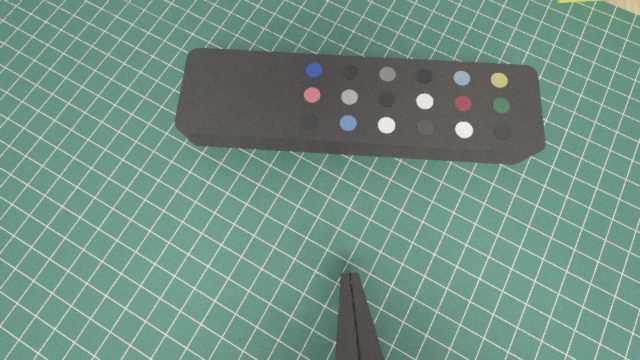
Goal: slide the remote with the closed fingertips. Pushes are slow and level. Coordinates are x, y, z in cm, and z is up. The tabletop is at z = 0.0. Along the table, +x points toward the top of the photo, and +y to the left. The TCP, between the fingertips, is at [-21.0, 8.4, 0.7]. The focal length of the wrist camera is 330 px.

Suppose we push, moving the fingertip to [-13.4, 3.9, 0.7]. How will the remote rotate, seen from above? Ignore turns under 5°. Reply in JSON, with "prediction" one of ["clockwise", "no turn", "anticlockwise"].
{"prediction": "anticlockwise"}
